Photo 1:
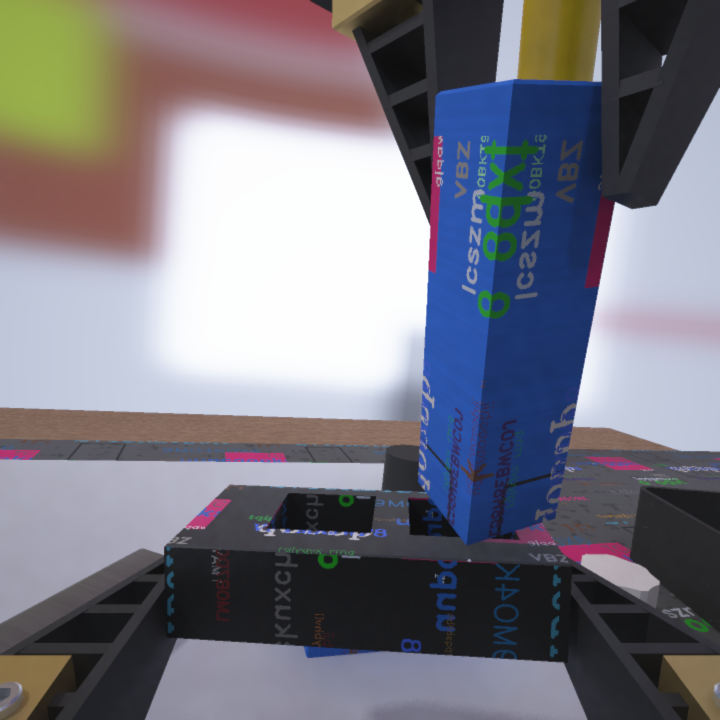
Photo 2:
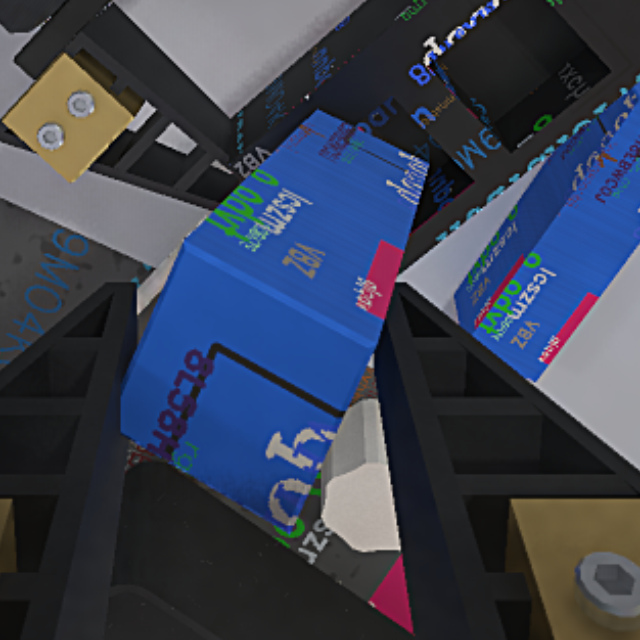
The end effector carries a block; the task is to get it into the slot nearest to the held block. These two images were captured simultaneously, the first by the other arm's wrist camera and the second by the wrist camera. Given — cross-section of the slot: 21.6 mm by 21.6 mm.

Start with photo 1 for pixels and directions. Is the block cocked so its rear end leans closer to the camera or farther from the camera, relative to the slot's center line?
closer
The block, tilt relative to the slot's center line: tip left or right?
left
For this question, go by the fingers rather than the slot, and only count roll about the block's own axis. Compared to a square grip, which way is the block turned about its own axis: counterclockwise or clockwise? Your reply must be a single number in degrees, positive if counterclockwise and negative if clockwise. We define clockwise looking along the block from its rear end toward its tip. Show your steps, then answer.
Across its tip, its midline runs from (442, 512) to (520, 490)
Square in the fingers, that would run from (455, 523) to (507, 481)
So it's rolled about 24° clockwise
=> -24
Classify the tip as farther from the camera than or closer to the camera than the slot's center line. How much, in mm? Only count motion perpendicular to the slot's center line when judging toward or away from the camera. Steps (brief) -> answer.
Photo 1: tip at (482, 501), slot at (458, 516)
Photo 2: tip at (348, 189), slot at (385, 179)
Let g be the gap along the axis, d the offset away from photo 1's camera, and s the offset to the right in photo 1
s ≈ 5.0 mm
In photo 1 it looks 3.4 mm out along the axis: 0.93 g + 0.36 d - 0.01 s = 3.4
In photo 2 it looks 0.1 mm out along the axis: 0.48 g + 0.83 d + 0.29 s = 0.1
Solving: g = 5.6 mm, d = -4.9 mm
=> 4.9 mm closer
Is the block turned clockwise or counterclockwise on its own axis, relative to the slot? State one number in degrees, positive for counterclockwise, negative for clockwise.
25
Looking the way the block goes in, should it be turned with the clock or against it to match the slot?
With it
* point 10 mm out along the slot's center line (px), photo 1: (459, 471)
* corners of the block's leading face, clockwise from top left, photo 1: (421, 484), (495, 466), (550, 519), (467, 545)
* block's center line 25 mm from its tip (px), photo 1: (494, 393)
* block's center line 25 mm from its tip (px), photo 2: (323, 233)
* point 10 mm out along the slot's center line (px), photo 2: (393, 209)
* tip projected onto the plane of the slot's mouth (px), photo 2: (345, 173)
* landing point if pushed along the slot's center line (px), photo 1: (482, 527)
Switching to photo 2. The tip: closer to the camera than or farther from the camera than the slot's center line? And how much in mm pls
2.7 mm closer
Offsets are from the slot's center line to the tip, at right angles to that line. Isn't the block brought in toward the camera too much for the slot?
Yes
